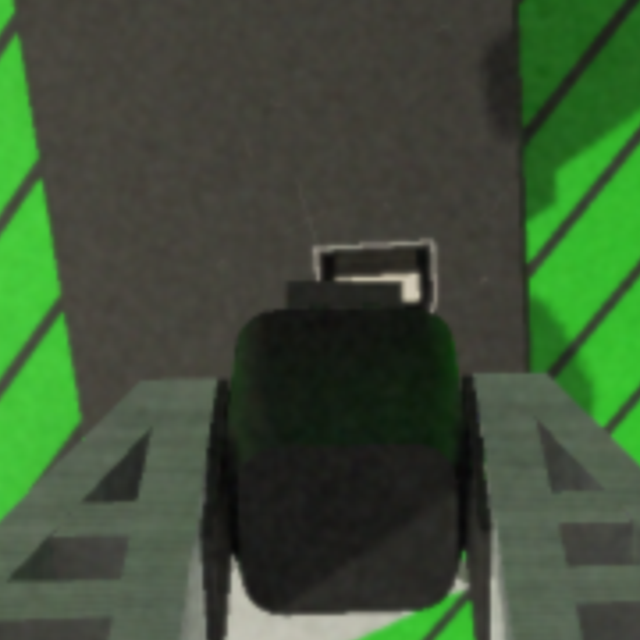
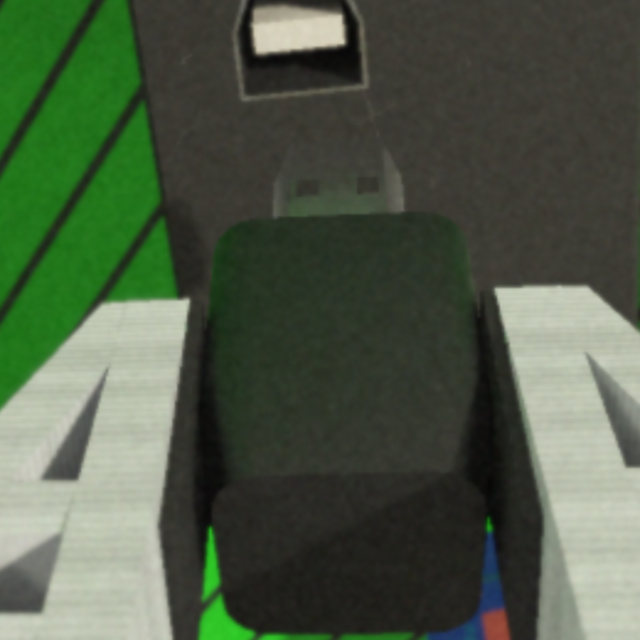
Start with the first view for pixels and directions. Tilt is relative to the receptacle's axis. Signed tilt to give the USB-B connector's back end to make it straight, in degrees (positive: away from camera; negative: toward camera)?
+5°
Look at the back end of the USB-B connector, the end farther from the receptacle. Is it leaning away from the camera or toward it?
Toward it
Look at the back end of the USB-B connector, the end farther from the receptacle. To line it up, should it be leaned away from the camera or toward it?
Away
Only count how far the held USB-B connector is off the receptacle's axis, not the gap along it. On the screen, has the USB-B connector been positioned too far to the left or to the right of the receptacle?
It has been positioned too far to the left.
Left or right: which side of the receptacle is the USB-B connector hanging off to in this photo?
left
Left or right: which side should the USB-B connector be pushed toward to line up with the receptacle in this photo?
right
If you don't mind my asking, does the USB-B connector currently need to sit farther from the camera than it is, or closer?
farther
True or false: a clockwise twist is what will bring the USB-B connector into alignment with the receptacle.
False
